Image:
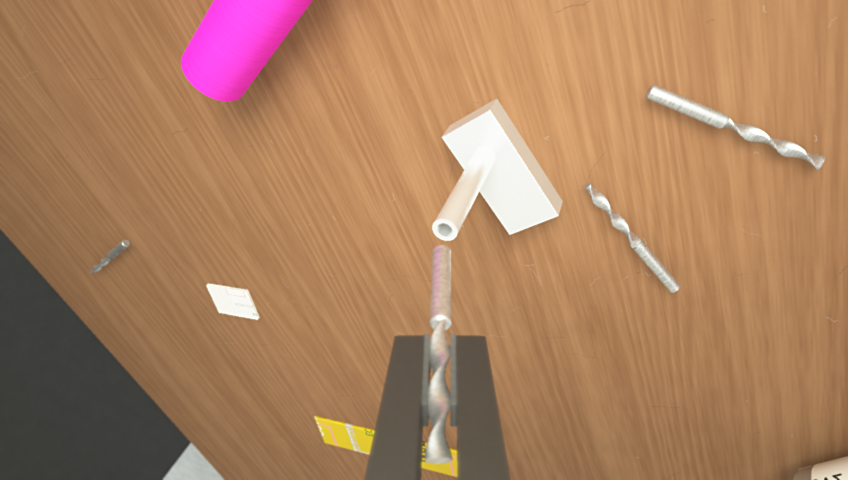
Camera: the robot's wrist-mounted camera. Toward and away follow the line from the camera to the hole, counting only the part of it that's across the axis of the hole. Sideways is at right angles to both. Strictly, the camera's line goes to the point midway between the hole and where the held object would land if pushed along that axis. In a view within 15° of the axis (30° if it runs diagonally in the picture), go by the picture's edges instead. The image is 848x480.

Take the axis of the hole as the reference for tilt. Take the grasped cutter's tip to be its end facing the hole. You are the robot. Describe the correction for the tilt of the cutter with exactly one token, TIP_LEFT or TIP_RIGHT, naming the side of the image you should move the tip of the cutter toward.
TIP_RIGHT
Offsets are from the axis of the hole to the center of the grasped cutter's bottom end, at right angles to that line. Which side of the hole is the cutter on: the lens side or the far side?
the lens side
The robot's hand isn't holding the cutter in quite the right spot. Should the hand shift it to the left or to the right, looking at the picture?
It should shift it to the left.
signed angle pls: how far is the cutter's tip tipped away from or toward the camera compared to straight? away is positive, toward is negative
+6°
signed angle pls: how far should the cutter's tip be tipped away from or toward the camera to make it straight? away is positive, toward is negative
-6°
